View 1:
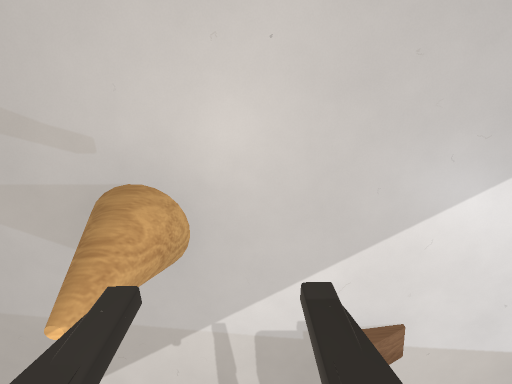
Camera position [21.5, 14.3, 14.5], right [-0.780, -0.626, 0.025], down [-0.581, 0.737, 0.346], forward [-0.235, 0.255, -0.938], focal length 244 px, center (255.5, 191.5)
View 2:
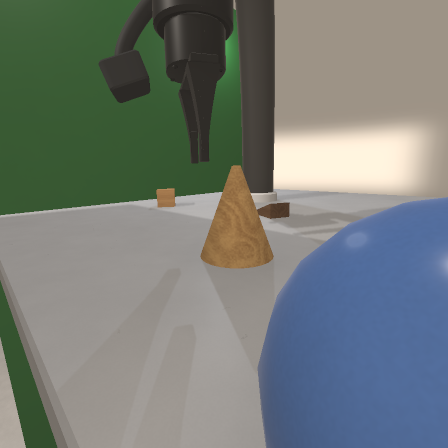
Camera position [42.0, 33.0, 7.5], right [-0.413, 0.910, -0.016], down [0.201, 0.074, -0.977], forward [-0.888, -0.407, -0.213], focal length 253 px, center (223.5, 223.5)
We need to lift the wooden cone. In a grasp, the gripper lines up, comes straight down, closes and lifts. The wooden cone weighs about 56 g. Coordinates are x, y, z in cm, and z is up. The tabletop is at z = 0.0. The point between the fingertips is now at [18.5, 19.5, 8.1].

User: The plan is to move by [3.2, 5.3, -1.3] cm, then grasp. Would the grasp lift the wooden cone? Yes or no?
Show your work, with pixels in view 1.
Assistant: Open fingertips: [15, 314] and [147, 311]
Their height above the table: 6.8 cm
Way in: clear.
The fingers overlap it by 0.9 cm from their tips.
Width at the pads: 1.2 cm
Once gripped, the pads press on it about 20° from head-on.
Weight: about 56 g
Center of mass: [125, 248], 0.0 cm horizontally from the middle of where it's gripped
The pads can hold that.
Answer: Yes

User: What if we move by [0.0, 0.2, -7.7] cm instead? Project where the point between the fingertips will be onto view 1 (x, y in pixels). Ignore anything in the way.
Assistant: [232, 204]
